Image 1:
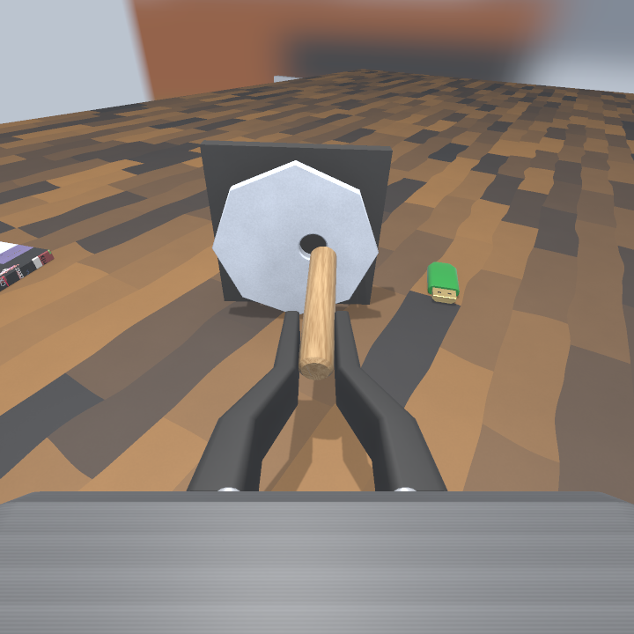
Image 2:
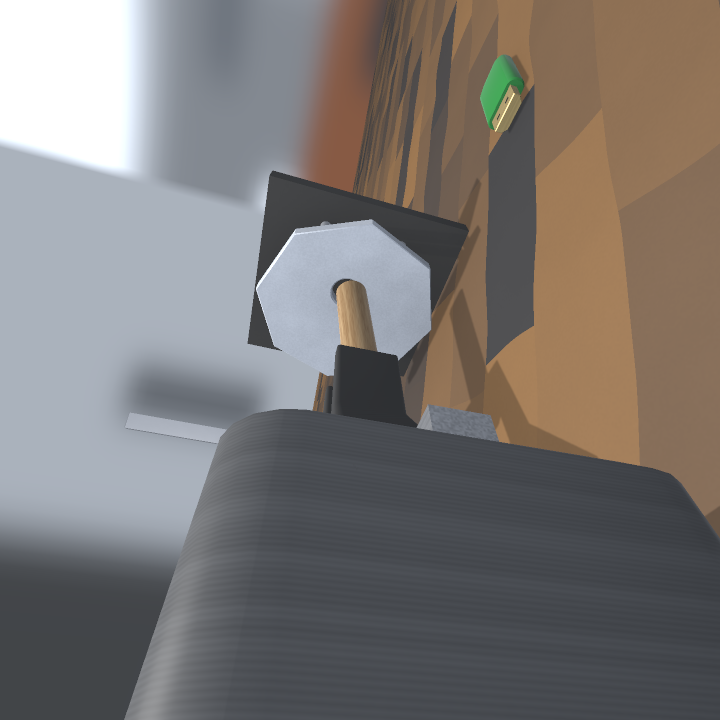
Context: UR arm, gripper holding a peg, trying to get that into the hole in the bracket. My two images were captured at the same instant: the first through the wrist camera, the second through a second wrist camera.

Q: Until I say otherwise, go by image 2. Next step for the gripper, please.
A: Swing the peg's tail end 6° left and 4° toward the camera, pivoting on its leading end. Shift the peg 1.7 mm left and 5.0 mm away from the camera. Then slide it straight in.
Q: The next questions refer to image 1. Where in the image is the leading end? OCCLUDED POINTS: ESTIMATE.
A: [323, 255]
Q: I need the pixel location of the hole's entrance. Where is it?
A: [312, 247]
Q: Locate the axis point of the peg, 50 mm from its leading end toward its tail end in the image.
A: [318, 331]
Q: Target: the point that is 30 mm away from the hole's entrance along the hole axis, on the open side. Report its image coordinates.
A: [312, 280]
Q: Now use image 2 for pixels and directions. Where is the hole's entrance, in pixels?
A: [347, 293]
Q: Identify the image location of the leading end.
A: [351, 291]
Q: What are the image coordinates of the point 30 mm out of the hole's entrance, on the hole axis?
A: [345, 331]
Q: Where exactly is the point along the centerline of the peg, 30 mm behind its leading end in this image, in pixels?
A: [357, 336]
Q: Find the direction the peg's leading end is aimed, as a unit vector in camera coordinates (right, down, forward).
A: [-0.09, -0.68, 0.73]
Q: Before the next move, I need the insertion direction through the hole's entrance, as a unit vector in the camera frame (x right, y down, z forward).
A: [0.00, -0.63, 0.78]
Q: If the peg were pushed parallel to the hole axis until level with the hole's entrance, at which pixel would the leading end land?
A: [351, 283]
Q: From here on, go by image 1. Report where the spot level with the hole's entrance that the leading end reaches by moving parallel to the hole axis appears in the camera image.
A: [323, 248]
